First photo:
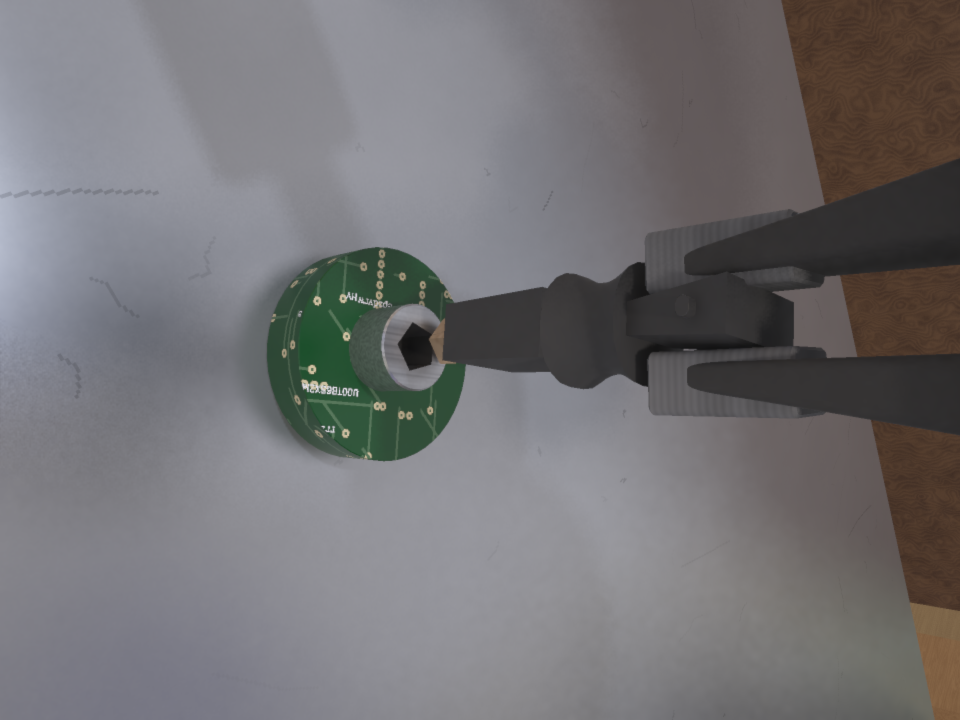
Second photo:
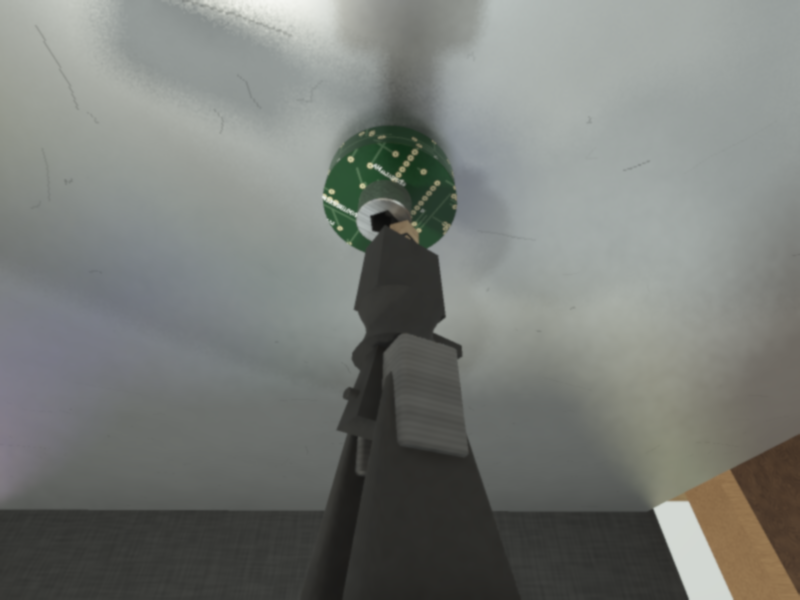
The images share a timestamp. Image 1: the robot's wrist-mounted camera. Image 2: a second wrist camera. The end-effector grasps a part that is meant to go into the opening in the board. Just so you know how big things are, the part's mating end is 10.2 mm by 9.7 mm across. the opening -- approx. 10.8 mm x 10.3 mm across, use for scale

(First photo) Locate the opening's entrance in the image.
(417, 347)

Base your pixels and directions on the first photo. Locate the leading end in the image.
(446, 342)

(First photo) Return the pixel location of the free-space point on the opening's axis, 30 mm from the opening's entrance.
(520, 340)

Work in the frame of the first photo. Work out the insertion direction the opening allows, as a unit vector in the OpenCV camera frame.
[-0.72, 0.03, 0.69]

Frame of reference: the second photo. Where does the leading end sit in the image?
(403, 231)

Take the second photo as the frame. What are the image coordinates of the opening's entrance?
(384, 223)

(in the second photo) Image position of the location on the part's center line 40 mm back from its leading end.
(399, 320)

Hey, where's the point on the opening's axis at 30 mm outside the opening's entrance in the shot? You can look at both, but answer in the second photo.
(379, 285)

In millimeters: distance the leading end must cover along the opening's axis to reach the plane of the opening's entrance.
2 mm

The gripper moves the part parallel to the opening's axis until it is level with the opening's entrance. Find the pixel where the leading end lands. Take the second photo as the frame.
(403, 228)

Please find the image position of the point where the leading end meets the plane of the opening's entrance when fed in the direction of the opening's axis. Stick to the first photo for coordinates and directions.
(439, 342)

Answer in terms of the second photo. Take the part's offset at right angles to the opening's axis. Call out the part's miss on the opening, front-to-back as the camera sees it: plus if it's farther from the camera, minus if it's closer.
+2 mm

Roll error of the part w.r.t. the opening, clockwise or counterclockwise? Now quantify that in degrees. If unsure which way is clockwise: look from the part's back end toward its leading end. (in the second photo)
clockwise, 1°
